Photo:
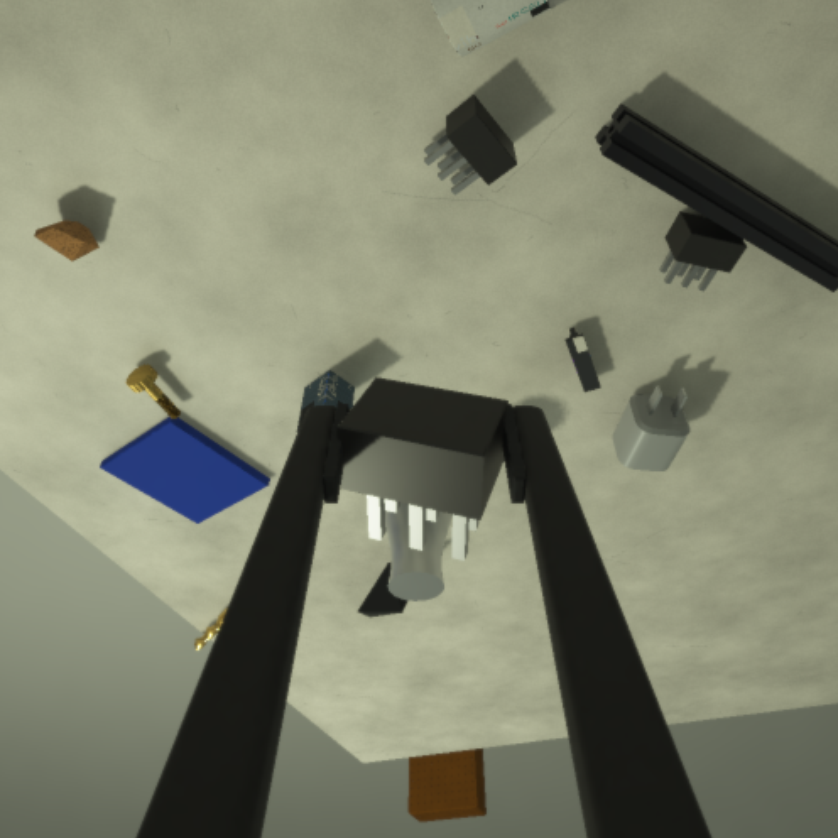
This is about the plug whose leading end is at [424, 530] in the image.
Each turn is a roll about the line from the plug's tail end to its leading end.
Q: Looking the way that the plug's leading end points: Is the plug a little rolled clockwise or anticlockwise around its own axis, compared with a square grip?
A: Clockwise
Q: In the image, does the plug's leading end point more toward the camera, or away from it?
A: Away
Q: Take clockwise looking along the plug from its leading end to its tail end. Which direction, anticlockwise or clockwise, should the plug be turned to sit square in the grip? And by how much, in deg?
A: Clockwise, 19 deg
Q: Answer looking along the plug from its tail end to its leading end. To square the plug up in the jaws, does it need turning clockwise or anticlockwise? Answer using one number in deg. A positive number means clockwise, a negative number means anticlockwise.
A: -19
